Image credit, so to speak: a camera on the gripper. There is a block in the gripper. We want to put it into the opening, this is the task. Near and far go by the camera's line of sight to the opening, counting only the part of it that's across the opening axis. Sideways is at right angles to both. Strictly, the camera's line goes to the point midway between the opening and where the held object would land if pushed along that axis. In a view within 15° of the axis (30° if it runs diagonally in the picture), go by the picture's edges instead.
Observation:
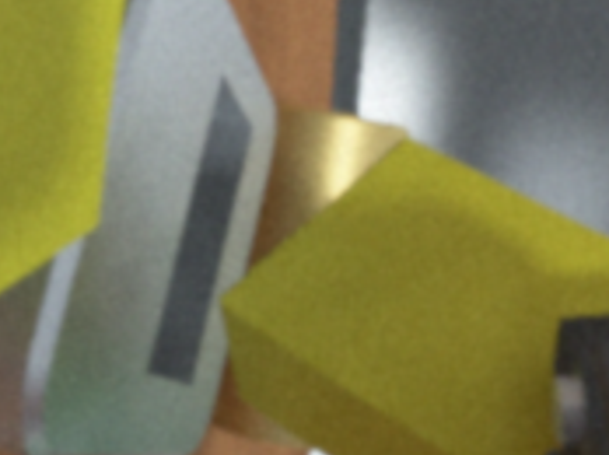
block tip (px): [319, 264]
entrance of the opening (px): [205, 238]
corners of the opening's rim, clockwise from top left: [222, 72], [253, 128], [192, 385], [146, 373]
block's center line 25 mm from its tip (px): [502, 373]
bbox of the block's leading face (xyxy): [219, 141, 399, 385]
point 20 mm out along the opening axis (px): [377, 273]
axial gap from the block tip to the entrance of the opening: 13 mm
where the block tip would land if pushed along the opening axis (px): [207, 240]
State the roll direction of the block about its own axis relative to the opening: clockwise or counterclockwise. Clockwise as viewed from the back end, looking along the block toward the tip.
clockwise
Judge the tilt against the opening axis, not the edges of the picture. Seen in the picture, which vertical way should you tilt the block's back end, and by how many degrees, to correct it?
Up, 19°
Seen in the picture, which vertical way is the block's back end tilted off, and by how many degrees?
Down, 19°
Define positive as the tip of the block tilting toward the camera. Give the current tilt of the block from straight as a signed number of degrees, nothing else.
-21
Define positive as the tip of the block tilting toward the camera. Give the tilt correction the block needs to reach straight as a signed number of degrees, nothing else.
21
